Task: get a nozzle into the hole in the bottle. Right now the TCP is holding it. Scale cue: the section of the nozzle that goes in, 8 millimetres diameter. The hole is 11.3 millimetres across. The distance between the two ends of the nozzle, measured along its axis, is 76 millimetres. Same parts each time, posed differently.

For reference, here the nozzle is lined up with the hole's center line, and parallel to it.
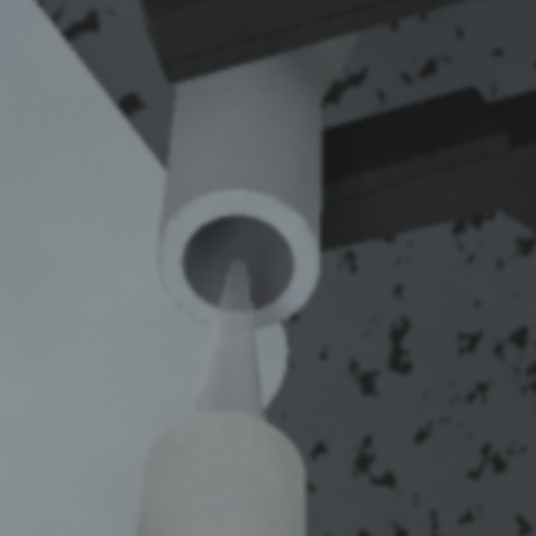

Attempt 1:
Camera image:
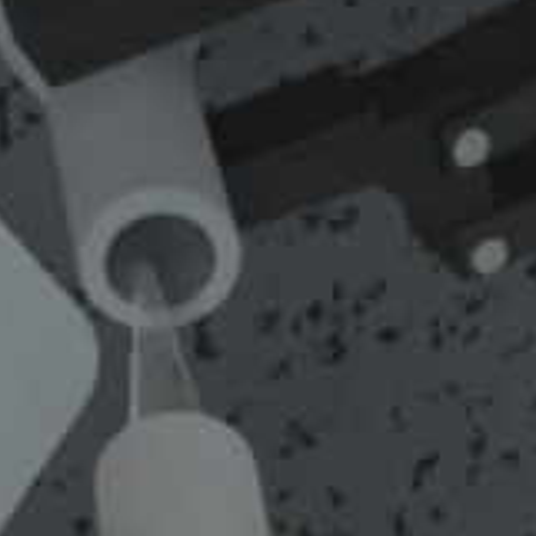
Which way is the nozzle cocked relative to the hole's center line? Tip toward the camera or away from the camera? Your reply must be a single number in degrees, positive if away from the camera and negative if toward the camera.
0
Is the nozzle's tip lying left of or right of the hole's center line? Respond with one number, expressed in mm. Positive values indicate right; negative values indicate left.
-1.8
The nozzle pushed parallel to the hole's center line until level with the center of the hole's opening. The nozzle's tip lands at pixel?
(142, 266)
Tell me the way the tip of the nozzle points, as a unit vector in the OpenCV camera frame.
[-0.16, -0.64, 0.75]
